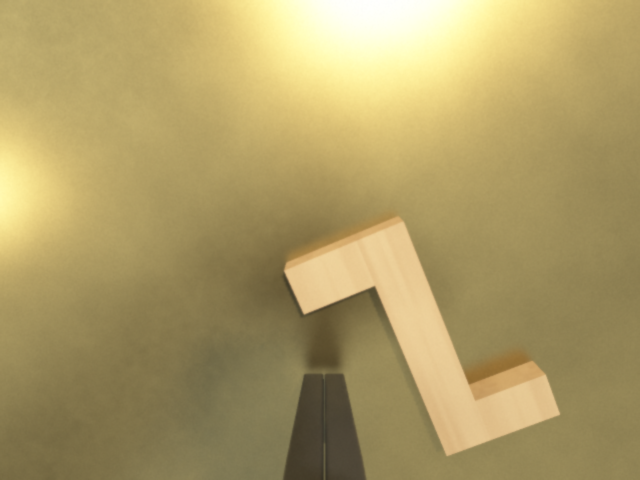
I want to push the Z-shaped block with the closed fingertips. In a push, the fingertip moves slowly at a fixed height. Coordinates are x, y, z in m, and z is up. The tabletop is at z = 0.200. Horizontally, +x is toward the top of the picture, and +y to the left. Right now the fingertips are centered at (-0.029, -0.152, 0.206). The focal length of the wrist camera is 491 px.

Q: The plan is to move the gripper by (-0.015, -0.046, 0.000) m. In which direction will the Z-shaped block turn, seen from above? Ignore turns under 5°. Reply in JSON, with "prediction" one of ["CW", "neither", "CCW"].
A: {"prediction": "CCW"}

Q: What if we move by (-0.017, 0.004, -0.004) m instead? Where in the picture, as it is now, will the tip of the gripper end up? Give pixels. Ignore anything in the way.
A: (313, 419)

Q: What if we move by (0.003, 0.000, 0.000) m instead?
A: (324, 371)

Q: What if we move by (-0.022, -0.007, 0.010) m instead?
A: (345, 455)
